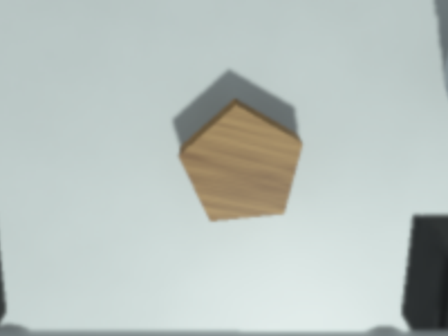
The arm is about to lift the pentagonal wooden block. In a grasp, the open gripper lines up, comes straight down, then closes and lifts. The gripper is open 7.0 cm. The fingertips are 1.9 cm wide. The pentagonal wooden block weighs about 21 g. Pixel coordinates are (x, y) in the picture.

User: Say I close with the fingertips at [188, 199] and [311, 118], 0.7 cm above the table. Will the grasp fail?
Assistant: No.
